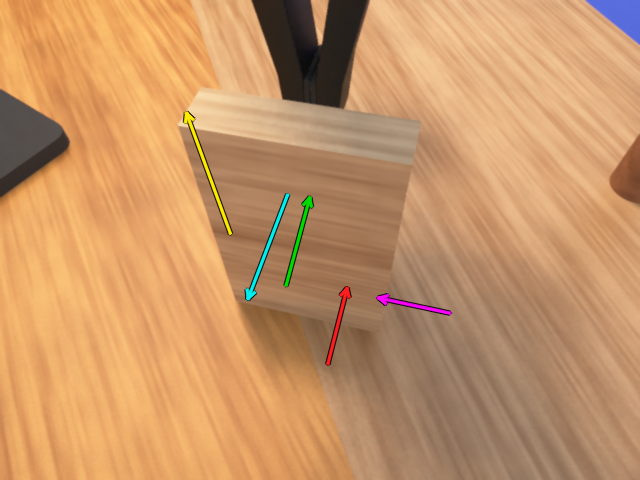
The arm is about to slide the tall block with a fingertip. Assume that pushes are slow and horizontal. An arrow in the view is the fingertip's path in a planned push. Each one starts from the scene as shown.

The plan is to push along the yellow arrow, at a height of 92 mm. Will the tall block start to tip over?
Yes

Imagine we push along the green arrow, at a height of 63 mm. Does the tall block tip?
Yes
